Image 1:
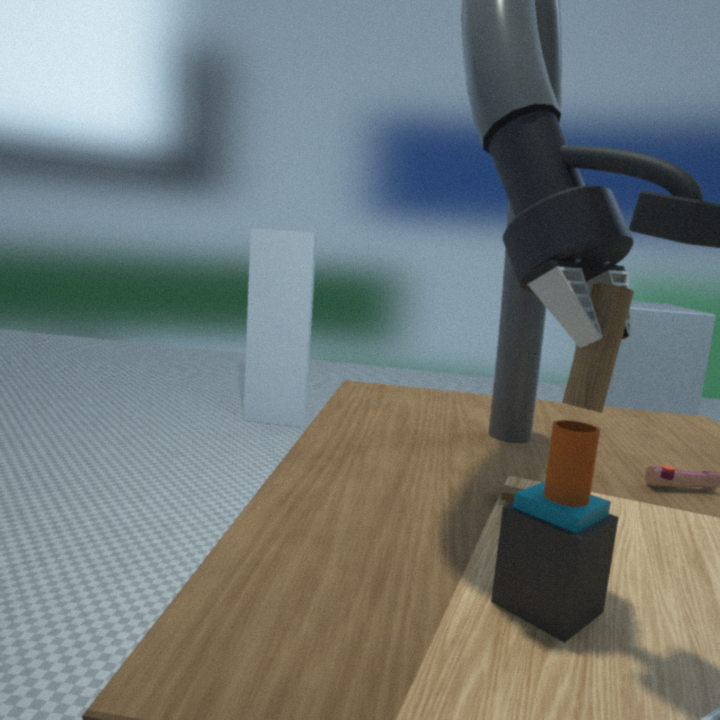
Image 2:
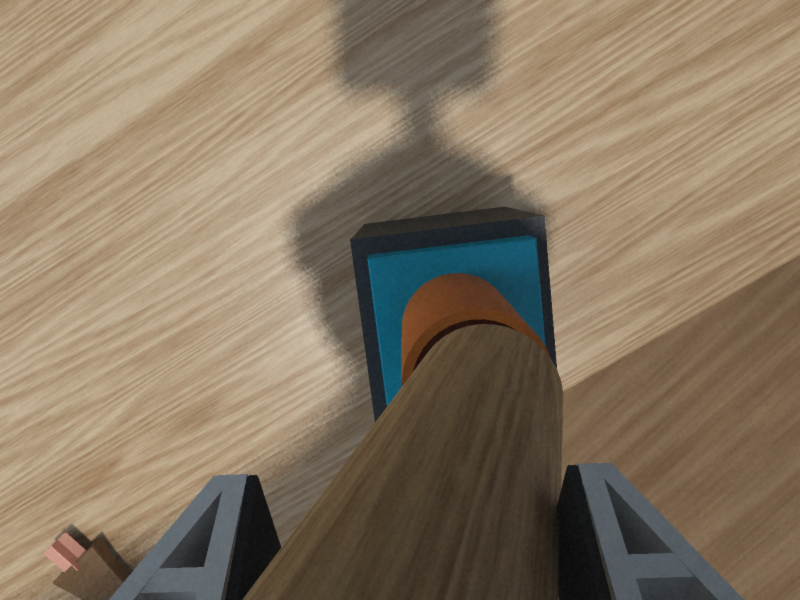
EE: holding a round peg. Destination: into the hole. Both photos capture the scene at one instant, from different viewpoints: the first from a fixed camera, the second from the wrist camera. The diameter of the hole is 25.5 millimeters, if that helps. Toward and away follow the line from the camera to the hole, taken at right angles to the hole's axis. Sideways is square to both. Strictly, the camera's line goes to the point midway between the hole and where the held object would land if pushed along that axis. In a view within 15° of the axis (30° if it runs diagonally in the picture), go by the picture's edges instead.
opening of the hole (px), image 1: (576, 426)
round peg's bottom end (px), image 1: (581, 407)
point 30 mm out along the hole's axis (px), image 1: (582, 381)
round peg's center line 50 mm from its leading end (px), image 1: (601, 332)
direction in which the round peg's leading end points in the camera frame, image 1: [-0.25, 0.97, 0.01]
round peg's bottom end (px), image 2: (487, 395)
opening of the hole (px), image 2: (478, 384)
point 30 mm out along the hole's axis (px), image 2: (501, 446)
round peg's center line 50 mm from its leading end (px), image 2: (426, 569)
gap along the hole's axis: 13.1 mm
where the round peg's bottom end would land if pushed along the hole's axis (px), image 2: (478, 373)
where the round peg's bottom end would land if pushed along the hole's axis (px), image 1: (579, 427)
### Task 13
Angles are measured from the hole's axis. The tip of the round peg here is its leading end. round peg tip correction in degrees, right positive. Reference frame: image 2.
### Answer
-14
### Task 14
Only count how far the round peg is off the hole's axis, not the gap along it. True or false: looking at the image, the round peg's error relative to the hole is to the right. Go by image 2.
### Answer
True
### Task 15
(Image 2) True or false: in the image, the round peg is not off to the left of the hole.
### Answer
True
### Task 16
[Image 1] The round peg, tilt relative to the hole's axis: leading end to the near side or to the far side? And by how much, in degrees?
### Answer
near side, 13°
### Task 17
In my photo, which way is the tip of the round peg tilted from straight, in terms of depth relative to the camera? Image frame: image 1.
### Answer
Toward the camera
